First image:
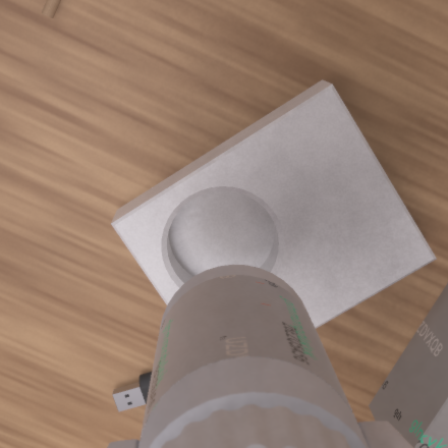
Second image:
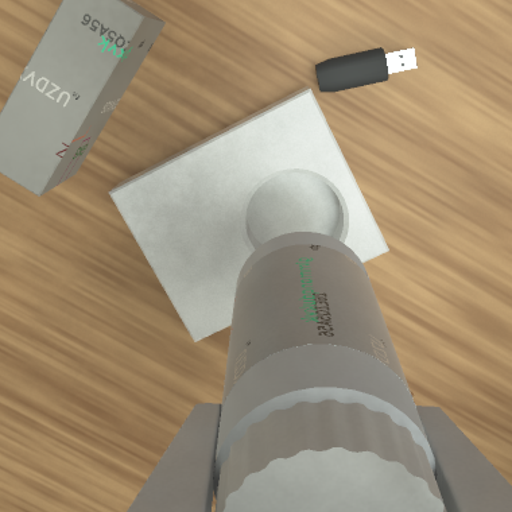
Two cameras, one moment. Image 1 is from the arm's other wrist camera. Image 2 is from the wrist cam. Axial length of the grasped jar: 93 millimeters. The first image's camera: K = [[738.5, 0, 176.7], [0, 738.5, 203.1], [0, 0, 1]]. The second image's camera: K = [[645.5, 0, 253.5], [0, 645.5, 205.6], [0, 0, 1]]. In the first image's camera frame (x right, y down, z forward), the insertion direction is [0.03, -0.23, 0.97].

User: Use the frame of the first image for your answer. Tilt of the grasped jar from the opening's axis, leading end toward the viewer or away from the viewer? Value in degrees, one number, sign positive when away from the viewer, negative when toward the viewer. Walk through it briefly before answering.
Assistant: Leading end at (235, 336)
50 mm back along its center line: (246, 425)
If it were straight, that would be at (248, 441)
The difference has a component of 16.2 px toward the viewer
At about 4.72 px/mm, that's 16.2 / 4.72 = 3.4 mm
Its back end leans asin(3.4 / 50) = 4° that way, so its leading end points away from the viewer
Answer: +4
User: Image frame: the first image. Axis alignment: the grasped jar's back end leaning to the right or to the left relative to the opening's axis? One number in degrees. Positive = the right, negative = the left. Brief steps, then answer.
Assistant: Leading end at (235, 336)
50 mm back along its center line: (246, 425)
If it were straight, that would be at (248, 441)
The difference has a component of 0.1 px to the left
At about 5.24 px/mm, that's 0.1 / 5.24 = 0.0 mm
Its back end leans asin(0.0 / 50) = 0° that way
Answer: 0
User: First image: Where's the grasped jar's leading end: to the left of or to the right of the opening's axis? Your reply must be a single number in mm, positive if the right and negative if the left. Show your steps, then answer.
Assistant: Leading end at (235, 336), opening at (222, 246)
Gap along the axis ≈ 79.8 mm
Pushed straight in, it lands at (224, 246)
Its miss has a component of 1.3 px to the right
Scale that way ≈ 2.76 px/mm
Offset = 1.3 / 2.76 = 0.5 mm
Answer: +0.5
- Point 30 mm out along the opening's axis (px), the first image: (226, 273)
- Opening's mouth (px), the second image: (294, 222)
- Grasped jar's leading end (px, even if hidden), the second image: (302, 292)
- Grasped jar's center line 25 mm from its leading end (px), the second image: (307, 333)
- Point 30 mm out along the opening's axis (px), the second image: (297, 243)
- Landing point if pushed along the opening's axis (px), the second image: (293, 222)
